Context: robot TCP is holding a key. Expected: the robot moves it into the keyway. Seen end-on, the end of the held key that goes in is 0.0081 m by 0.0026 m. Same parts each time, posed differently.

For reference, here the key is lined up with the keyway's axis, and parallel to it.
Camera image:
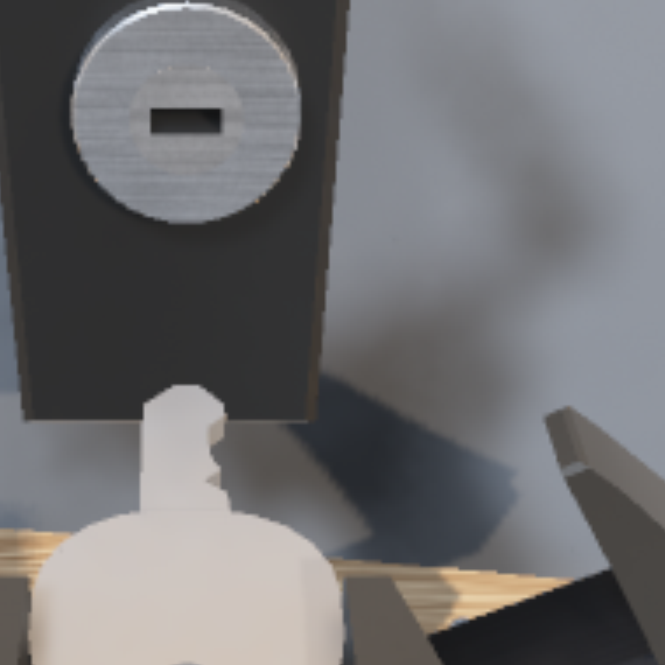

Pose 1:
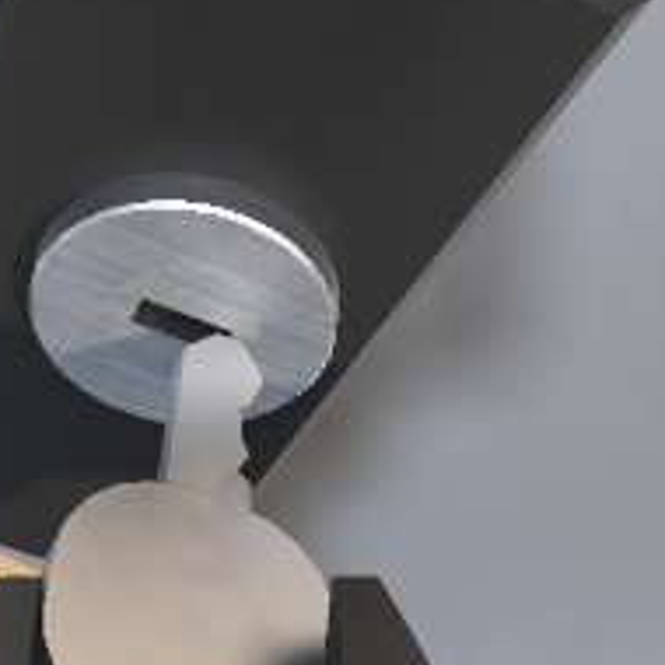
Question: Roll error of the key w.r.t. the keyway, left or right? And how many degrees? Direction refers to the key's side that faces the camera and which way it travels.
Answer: 0°
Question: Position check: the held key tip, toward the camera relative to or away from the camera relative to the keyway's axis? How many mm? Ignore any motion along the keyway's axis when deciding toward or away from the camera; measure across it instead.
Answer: 1.5 mm away
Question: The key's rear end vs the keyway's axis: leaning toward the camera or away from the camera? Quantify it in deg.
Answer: 0°
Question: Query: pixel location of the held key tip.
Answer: (223, 346)
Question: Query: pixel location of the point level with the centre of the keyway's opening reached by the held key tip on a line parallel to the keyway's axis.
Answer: (224, 343)
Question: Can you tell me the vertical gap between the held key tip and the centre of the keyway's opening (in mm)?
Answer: 0.3

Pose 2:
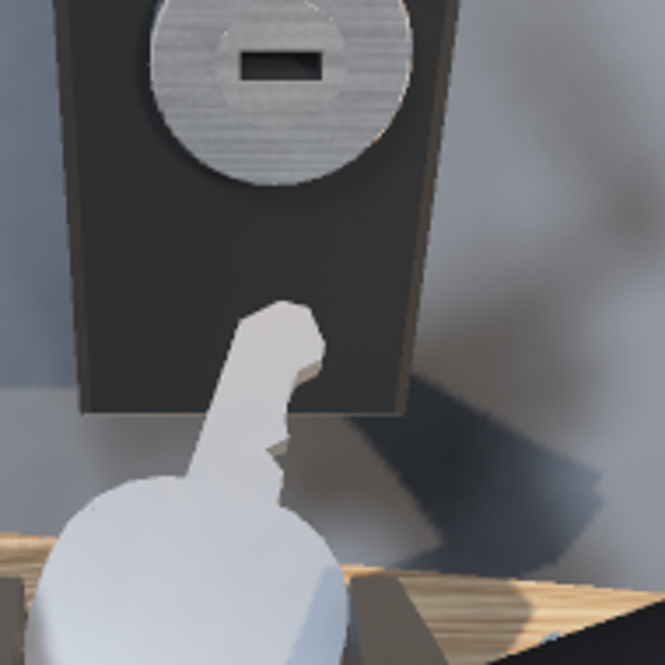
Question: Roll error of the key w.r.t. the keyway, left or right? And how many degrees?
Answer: 4° right
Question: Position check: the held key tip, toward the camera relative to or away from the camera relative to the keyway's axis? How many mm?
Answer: 2.5 mm away
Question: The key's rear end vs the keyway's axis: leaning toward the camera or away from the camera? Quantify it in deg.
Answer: 24° away
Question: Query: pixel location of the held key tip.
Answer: (294, 312)
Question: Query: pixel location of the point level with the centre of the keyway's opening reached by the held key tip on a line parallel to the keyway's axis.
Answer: (273, 89)
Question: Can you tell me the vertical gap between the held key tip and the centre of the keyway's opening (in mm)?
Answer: 43.9

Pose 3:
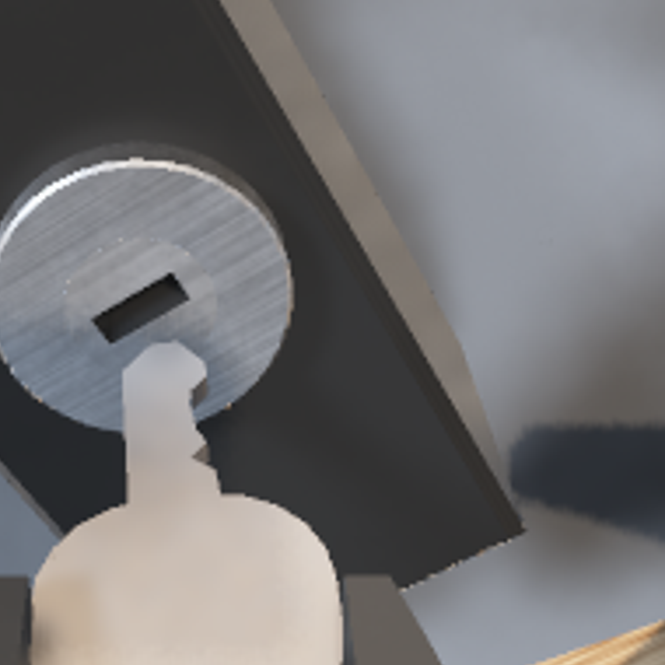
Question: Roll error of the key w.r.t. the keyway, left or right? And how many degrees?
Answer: 26° right
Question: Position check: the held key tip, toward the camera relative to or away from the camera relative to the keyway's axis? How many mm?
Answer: 3.4 mm away
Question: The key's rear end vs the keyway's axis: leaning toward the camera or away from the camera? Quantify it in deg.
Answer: 13° away
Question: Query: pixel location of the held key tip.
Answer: (165, 352)
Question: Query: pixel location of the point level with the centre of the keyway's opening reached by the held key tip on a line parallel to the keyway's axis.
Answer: (164, 339)
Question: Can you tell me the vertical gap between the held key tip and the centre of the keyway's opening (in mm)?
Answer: 2.4

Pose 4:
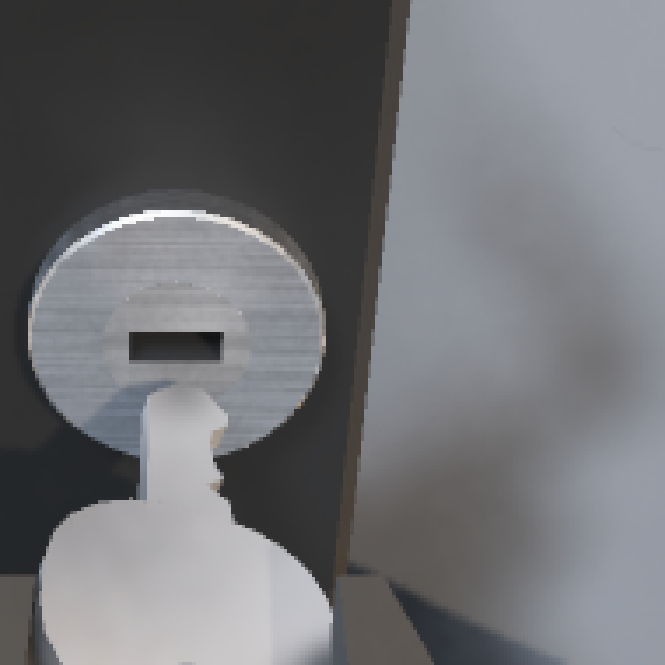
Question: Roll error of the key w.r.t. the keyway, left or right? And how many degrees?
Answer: 19° right
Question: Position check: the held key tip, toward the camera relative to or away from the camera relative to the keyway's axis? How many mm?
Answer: 3.9 mm away
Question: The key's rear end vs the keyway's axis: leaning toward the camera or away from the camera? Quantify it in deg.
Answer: 0°
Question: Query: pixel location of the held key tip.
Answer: (186, 396)
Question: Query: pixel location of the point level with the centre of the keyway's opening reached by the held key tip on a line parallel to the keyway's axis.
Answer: (186, 381)
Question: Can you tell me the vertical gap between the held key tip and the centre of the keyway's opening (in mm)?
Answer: 2.5

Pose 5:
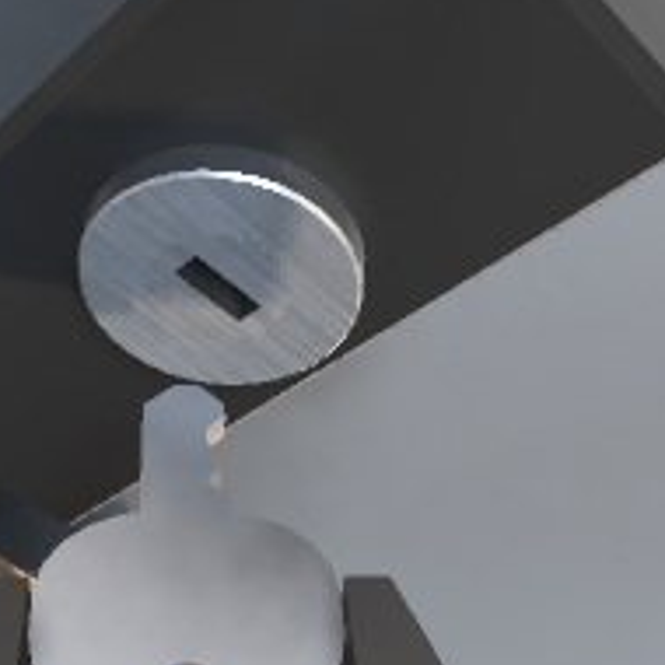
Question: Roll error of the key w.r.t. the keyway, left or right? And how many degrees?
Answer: 43° left
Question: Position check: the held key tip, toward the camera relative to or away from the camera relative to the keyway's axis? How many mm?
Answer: 2.7 mm away
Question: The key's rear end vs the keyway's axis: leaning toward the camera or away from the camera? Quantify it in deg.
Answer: 13° toward
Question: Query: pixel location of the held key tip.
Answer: (186, 396)
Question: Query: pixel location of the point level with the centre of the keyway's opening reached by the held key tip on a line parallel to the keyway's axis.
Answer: (201, 306)
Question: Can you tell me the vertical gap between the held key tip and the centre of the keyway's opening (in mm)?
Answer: 11.9

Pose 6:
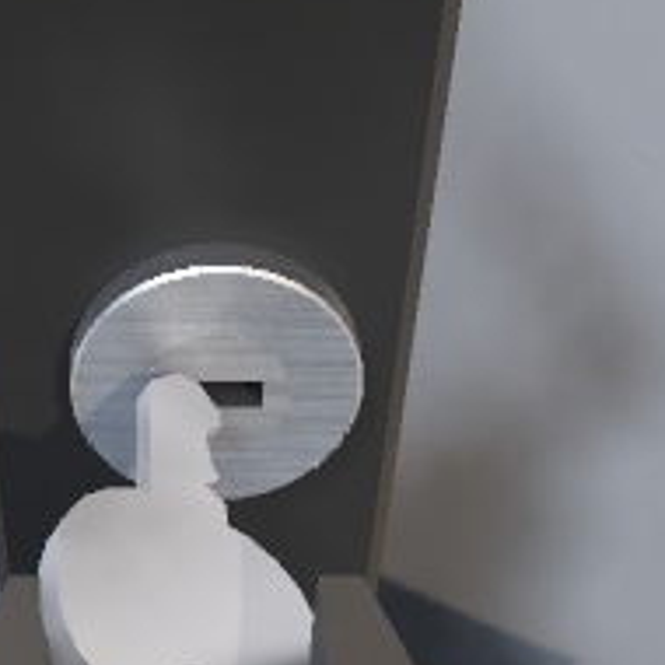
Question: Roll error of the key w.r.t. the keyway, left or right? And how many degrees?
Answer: 31° right
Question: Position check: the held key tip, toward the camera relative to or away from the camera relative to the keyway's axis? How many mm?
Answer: 1.6 mm toward
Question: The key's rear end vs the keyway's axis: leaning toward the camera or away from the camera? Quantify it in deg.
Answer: 0°
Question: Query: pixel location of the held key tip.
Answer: (181, 387)
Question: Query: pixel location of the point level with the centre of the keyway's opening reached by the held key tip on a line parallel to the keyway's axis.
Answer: (181, 382)
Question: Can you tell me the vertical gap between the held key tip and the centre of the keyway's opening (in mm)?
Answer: 0.8

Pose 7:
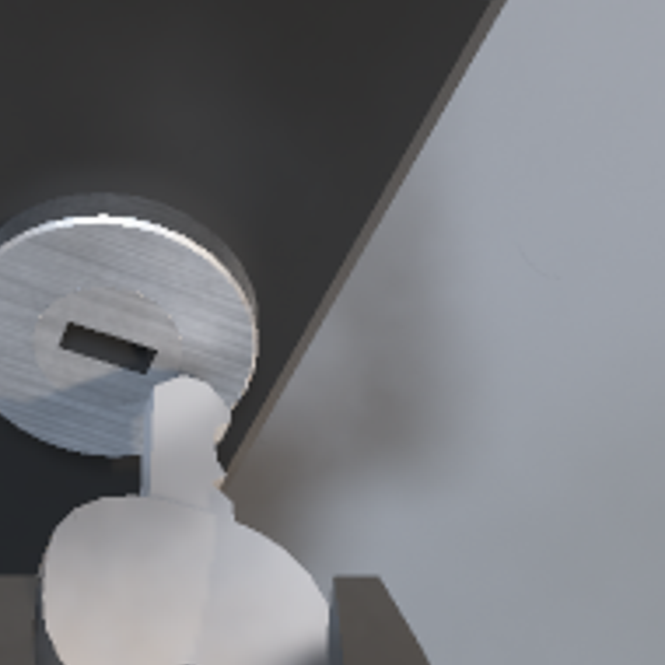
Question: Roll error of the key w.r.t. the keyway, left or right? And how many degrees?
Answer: 0°
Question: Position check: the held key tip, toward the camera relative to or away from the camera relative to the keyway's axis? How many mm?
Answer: 2.7 mm away
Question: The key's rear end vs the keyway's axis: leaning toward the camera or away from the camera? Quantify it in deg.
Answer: 2° toward
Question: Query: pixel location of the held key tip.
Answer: (190, 389)
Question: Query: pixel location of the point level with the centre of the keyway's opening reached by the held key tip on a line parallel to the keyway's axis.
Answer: (191, 377)
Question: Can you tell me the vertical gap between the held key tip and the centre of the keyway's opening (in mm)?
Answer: 1.7
